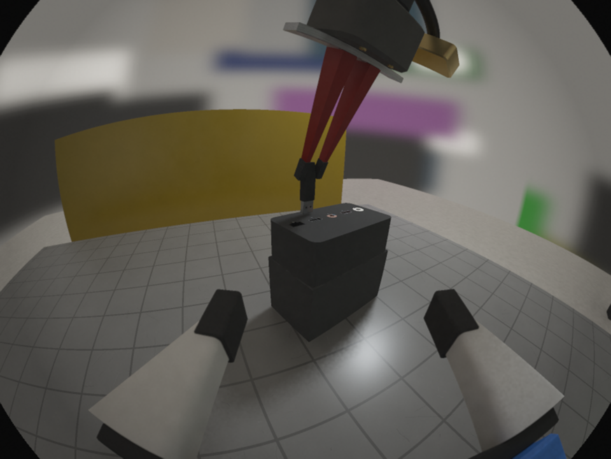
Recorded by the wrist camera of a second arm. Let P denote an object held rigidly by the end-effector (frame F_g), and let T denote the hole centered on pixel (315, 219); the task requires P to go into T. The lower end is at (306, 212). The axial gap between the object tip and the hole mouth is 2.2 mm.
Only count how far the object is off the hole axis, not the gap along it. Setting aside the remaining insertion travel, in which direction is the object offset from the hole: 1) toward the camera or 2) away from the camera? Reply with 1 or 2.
2
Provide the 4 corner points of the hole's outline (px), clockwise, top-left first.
(308, 220), (318, 217), (322, 219), (312, 221)
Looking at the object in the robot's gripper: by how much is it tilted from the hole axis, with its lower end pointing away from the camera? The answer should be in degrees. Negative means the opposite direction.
0
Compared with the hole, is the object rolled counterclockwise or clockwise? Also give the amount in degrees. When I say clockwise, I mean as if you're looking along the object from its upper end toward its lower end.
Can't tell exactly from this view: somewhere between 22 deg clockwise and 16 deg counterclockwise. A closer look or another angle would help.
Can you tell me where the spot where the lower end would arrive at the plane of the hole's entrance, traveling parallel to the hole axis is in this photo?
(306, 214)
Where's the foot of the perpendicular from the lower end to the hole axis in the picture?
(315, 217)
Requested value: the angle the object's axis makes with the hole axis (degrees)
0
